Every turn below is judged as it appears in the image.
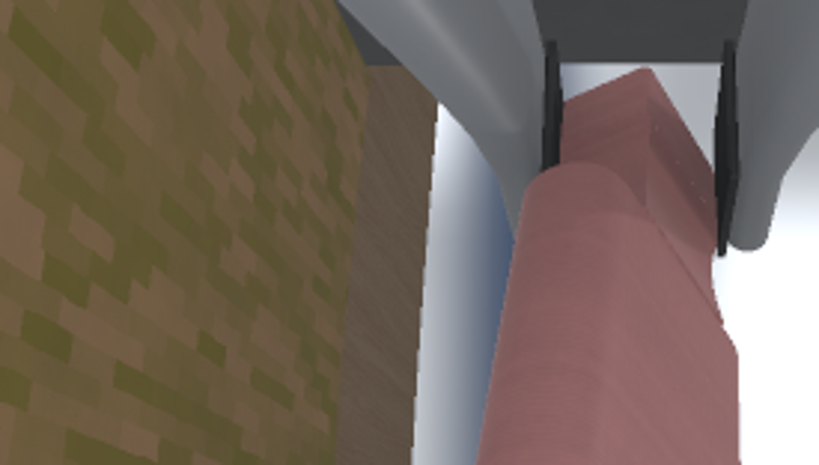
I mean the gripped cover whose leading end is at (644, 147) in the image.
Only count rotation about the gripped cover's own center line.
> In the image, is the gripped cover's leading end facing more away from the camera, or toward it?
Away
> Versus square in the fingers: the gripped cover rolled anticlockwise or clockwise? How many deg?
Anticlockwise, 28 deg
